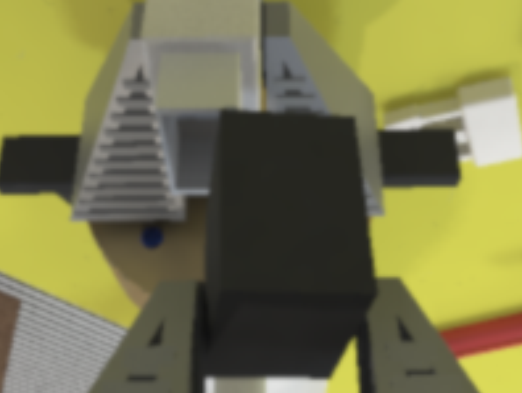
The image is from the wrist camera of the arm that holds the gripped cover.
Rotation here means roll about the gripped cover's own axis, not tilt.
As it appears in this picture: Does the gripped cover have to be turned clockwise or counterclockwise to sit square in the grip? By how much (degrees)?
Counterclockwise, 9 degrees
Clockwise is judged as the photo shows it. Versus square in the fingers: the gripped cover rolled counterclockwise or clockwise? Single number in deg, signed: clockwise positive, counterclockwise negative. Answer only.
9
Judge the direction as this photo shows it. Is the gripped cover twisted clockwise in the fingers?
Yes
